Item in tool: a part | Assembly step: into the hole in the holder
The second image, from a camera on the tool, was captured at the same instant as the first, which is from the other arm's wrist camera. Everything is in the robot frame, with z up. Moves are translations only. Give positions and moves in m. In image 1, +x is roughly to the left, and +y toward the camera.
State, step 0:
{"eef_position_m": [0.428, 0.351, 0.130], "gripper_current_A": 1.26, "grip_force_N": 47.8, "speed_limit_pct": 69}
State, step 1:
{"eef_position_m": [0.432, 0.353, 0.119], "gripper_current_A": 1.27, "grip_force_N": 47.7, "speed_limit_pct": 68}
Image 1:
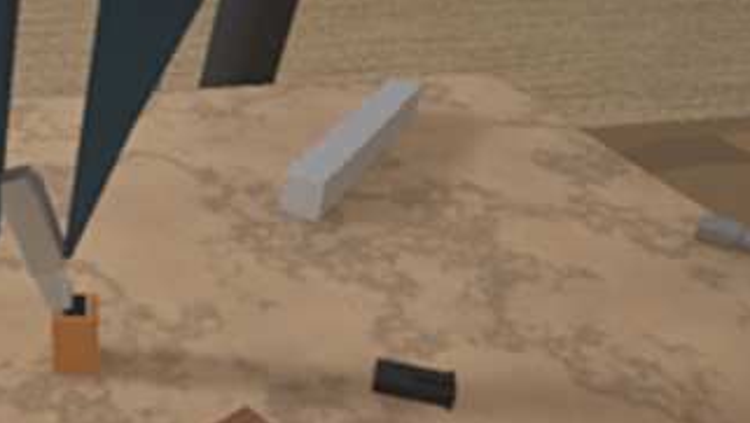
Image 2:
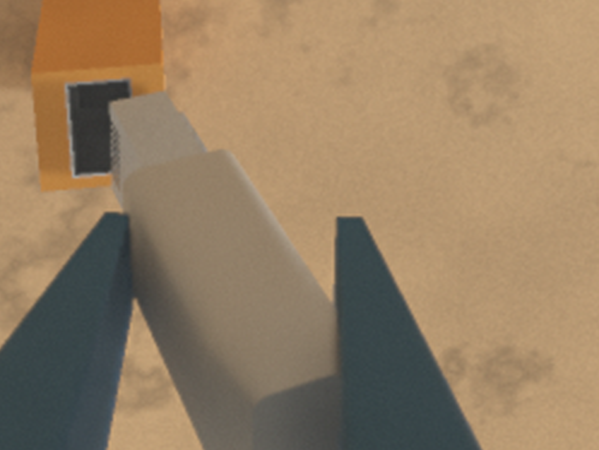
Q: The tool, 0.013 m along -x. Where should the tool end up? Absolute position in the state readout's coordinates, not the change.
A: [0.419, 0.353, 0.119]
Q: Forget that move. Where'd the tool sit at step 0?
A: [0.428, 0.351, 0.130]
